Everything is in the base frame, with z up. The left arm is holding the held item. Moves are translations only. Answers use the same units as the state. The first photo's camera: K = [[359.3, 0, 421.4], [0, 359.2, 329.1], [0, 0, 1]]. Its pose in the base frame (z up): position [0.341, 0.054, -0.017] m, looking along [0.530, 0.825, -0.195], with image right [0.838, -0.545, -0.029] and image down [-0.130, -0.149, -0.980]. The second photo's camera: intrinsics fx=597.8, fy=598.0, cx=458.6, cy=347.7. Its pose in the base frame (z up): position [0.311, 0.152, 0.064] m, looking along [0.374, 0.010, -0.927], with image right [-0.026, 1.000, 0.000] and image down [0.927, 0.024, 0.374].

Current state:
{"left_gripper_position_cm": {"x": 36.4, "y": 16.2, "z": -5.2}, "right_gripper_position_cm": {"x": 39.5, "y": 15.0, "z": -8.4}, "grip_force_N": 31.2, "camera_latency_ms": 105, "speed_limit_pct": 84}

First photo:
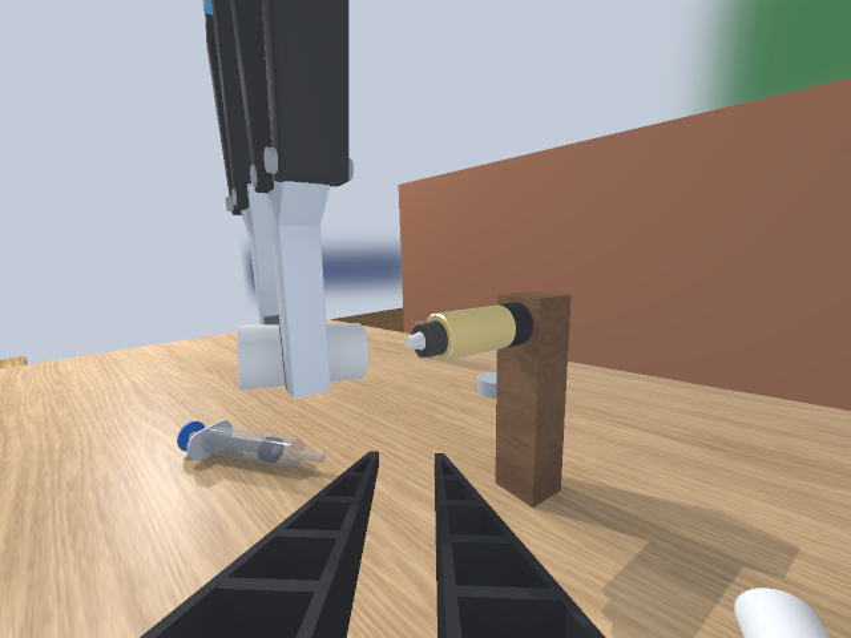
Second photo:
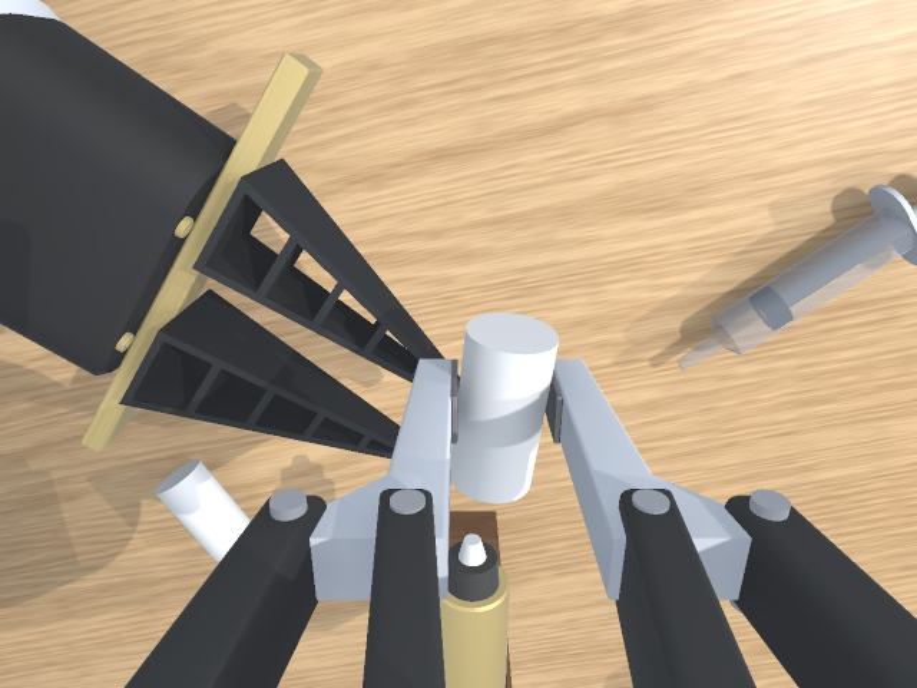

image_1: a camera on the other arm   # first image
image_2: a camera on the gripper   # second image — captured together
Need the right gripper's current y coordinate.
15.0 cm
